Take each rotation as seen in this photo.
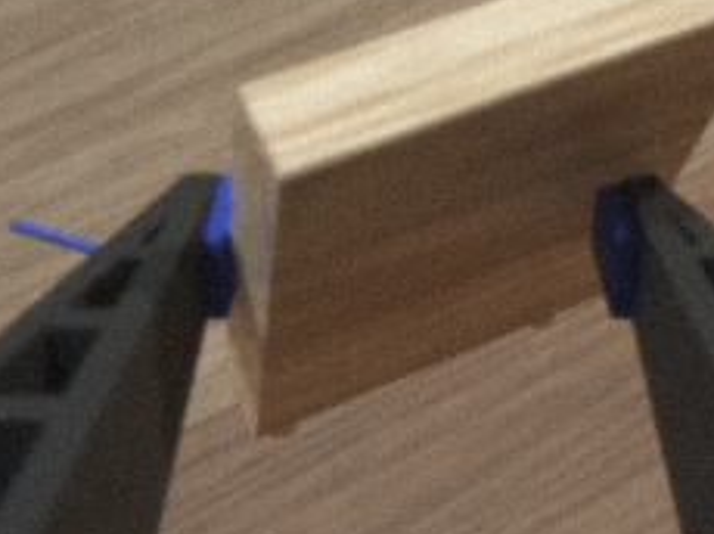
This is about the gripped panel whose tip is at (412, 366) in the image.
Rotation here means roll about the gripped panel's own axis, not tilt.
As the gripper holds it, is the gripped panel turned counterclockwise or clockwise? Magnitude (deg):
26° counterclockwise
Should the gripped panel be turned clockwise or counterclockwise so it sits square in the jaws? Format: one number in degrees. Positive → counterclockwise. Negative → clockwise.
-26
